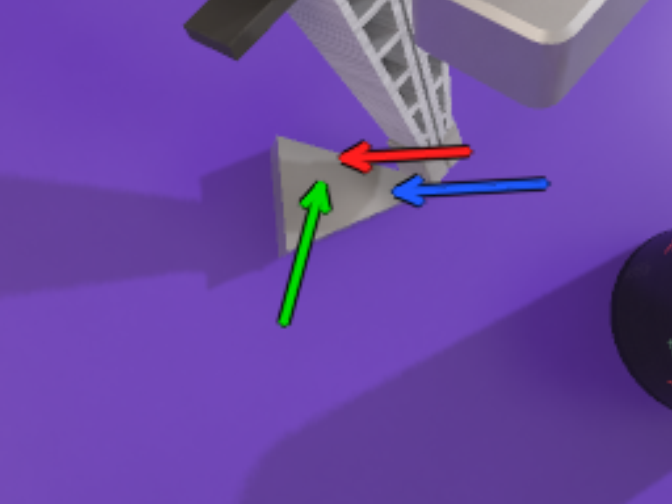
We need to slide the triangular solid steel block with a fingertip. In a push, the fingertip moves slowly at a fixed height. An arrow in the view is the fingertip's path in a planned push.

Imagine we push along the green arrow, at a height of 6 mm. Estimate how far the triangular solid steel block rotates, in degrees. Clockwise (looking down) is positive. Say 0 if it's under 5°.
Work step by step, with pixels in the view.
The push goes from (284, 322) to (320, 186).
In the view, it goes mostly up.
The center of mass is at (330, 195).
The push's line passes left of the center of mass.
Pushing up, left of the center of mass, turns it clockwise.
Answer: 45
